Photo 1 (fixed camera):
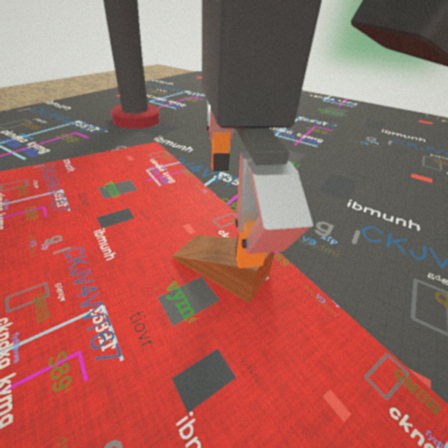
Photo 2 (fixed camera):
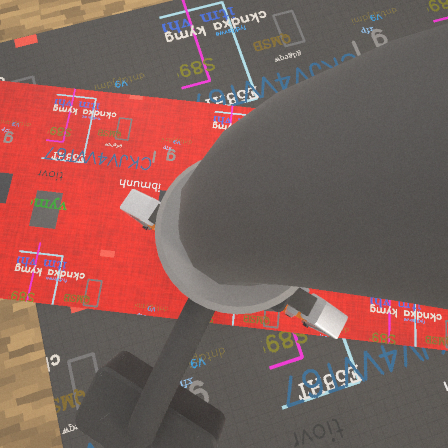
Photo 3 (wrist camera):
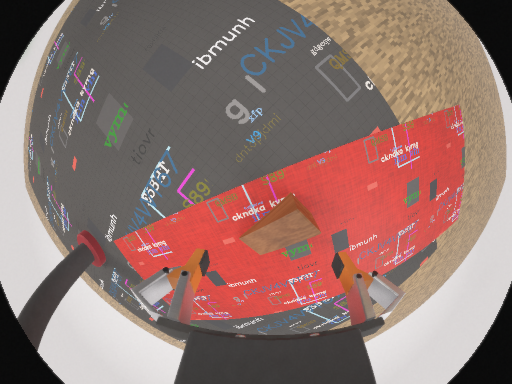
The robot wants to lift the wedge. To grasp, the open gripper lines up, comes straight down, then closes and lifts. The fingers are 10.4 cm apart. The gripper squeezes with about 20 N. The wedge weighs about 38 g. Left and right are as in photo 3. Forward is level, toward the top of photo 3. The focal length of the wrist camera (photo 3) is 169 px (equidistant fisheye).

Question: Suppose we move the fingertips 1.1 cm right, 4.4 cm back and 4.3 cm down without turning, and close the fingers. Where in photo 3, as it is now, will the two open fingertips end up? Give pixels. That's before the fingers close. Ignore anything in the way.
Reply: (234, 260) and (321, 261)

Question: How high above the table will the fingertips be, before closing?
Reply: 2.1 cm

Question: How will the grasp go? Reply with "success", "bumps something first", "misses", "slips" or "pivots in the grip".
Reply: misses
